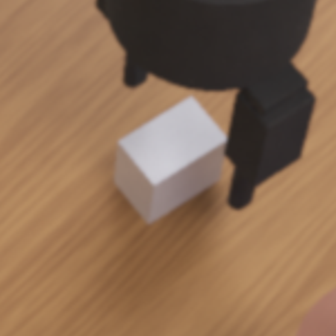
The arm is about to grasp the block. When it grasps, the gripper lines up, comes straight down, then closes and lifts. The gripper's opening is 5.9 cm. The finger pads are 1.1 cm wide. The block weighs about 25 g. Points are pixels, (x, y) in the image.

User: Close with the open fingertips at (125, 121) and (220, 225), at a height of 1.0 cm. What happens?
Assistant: It's held firmly, and lifts cleanly.
